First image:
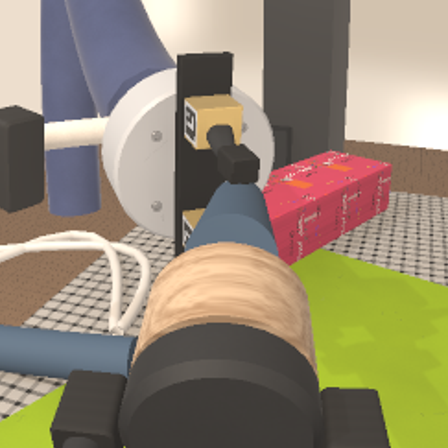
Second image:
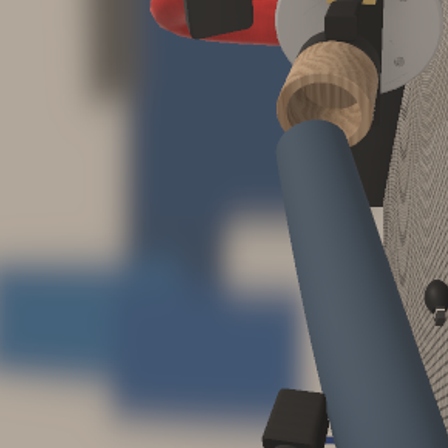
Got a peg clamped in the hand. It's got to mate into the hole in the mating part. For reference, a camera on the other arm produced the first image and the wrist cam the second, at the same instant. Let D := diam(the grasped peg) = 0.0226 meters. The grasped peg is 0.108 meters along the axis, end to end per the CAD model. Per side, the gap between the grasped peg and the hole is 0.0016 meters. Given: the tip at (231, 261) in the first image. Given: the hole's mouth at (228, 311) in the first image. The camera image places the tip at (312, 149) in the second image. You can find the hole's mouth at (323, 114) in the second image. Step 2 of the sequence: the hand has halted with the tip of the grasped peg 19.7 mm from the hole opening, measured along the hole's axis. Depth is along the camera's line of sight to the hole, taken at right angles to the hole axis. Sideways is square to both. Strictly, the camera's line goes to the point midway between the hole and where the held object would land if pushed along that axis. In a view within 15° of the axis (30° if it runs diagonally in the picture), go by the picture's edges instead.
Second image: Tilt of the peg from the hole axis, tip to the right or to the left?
left
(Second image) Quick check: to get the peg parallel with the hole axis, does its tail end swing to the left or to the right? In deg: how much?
left, 18°
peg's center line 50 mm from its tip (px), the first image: (235, 227)
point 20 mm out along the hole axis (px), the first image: (231, 261)
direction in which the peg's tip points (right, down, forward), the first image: [-0.01, 0.20, -0.98]
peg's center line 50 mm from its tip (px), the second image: (344, 276)
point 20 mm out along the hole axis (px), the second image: (313, 150)
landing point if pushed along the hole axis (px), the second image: (322, 113)
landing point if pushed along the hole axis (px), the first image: (227, 310)
